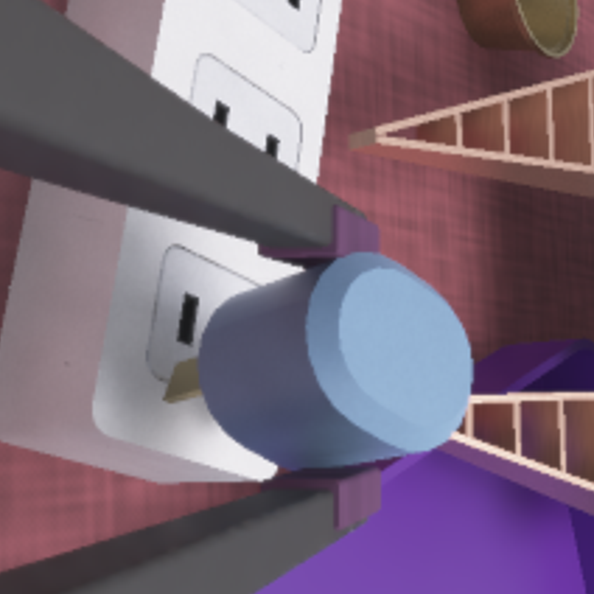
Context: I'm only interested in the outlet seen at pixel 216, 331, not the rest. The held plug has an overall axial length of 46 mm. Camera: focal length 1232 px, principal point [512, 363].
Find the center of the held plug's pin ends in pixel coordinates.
[205, 401]
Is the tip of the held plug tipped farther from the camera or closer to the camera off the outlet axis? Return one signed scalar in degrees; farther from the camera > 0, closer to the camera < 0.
11
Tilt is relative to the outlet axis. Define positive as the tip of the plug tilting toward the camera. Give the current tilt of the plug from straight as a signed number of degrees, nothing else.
-11
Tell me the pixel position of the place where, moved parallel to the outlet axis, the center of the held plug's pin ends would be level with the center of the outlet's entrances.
[194, 402]
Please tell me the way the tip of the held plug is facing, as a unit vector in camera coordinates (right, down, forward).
[-0.74, 0.17, 0.65]
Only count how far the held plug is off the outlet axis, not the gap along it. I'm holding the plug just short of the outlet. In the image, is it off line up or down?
down
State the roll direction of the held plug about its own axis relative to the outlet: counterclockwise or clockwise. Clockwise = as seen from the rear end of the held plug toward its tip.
Clockwise
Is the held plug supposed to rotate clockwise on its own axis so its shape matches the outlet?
No
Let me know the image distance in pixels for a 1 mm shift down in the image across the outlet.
6.2
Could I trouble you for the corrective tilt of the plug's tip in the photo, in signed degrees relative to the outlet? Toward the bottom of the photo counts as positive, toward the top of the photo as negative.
-7°
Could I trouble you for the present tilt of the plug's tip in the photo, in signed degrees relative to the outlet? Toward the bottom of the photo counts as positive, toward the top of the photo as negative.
+7°
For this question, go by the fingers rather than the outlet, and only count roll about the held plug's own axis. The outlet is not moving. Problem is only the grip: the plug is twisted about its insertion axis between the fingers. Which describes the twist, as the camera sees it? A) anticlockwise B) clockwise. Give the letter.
B
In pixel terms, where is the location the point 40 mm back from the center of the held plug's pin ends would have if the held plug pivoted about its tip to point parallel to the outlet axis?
[418, 387]
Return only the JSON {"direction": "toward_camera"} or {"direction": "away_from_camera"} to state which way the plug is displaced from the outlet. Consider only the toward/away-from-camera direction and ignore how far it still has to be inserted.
{"direction": "toward_camera"}
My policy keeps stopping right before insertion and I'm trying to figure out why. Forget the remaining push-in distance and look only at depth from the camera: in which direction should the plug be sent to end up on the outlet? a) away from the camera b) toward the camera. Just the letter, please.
a
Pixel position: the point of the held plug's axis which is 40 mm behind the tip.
[377, 356]
